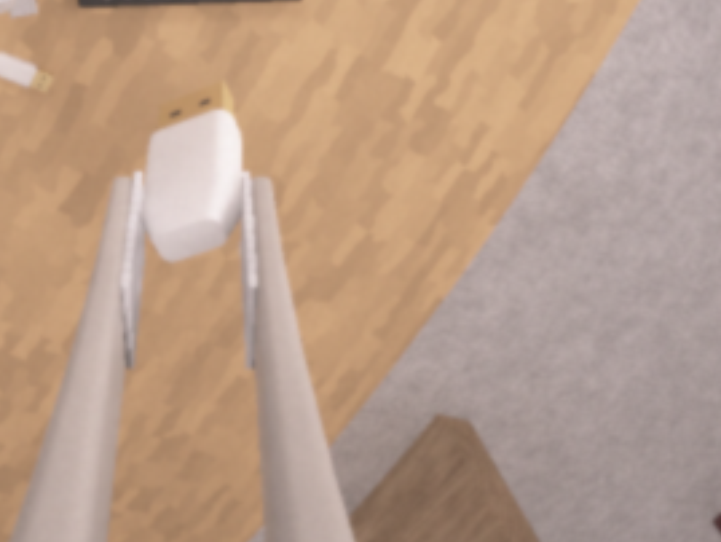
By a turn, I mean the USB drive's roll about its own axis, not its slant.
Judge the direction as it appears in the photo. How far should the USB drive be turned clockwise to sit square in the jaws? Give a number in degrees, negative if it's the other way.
23.7
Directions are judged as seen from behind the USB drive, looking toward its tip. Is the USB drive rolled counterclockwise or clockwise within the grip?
counterclockwise
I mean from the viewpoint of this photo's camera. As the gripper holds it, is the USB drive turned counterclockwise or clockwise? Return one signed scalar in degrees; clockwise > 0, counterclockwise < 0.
-23.7
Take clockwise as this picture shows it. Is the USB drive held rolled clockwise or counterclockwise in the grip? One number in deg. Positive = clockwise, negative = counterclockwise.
-23.7
